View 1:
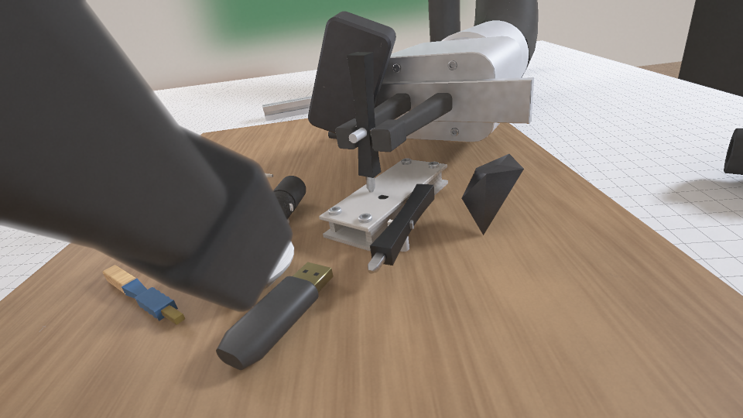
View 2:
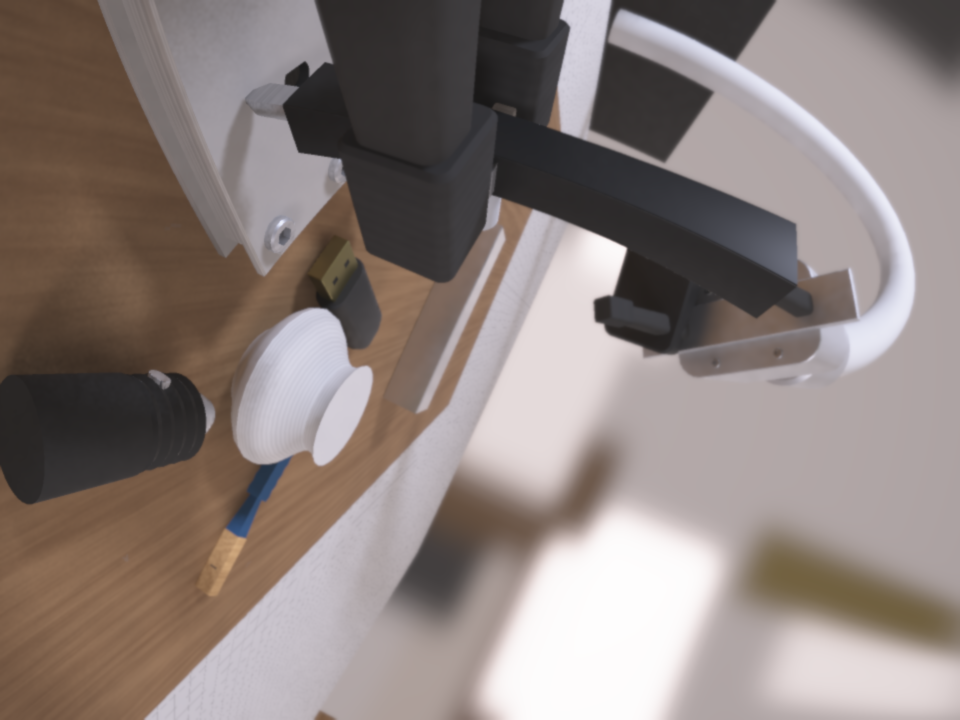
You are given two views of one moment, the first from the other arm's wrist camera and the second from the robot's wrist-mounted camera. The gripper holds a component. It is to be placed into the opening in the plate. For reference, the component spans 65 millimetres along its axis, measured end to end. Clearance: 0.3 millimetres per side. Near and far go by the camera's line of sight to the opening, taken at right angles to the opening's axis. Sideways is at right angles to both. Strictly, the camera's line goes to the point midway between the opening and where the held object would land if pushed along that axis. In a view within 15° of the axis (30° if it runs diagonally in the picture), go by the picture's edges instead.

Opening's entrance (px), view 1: (383, 196)
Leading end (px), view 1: (371, 191)
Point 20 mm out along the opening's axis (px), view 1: (378, 158)
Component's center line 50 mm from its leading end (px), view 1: (363, 90)
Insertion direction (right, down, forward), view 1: [0.13, 0.88, 0.46]
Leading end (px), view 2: (250, 97)
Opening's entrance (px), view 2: (297, 77)
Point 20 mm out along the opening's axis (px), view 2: (419, 107)
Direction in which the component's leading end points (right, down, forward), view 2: [-0.93, -0.36, 0.07]
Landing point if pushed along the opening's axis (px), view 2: (248, 96)
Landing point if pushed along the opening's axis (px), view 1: (371, 191)

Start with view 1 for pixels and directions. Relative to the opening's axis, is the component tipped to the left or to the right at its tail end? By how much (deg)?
Right, 3.2°

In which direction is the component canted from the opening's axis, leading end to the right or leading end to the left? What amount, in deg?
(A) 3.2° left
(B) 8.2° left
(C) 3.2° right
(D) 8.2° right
A

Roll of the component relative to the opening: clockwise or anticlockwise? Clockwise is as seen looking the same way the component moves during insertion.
Anticlockwise

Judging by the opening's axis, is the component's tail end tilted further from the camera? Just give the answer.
No

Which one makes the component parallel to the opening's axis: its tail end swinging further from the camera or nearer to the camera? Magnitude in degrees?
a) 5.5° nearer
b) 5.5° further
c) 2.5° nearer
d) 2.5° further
d

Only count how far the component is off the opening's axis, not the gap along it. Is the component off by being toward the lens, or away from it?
Away from the lens, 7.7 mm.

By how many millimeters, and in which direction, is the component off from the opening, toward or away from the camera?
7.7 mm away from the camera

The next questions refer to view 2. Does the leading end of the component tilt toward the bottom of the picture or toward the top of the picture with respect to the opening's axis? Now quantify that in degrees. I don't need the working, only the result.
Down, 2.7°

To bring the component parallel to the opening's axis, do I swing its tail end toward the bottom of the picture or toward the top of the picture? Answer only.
Down
